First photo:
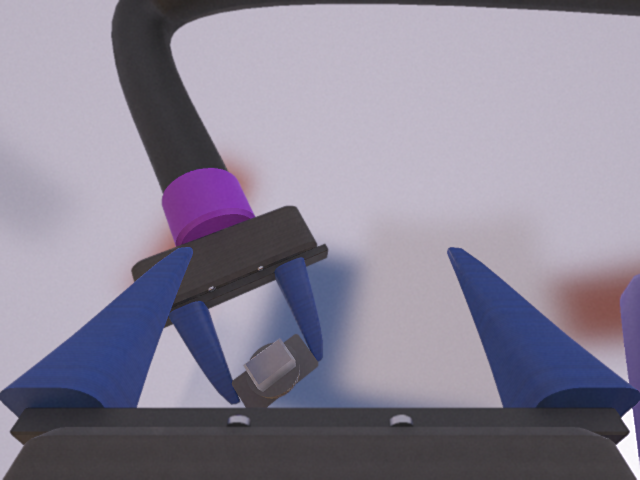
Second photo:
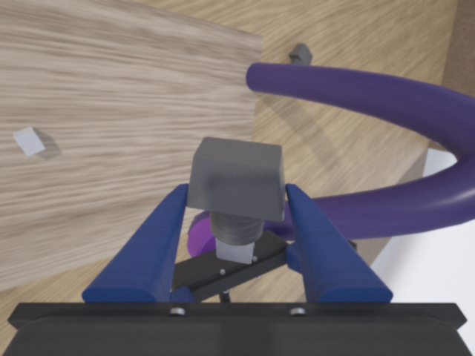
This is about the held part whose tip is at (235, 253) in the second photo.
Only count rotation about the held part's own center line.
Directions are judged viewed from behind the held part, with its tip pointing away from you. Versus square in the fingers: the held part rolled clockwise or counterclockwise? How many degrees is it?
11° clockwise
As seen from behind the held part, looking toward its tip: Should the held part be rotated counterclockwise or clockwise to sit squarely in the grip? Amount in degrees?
11° counterclockwise
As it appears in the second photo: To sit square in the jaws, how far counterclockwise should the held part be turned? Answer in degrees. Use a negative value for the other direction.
11
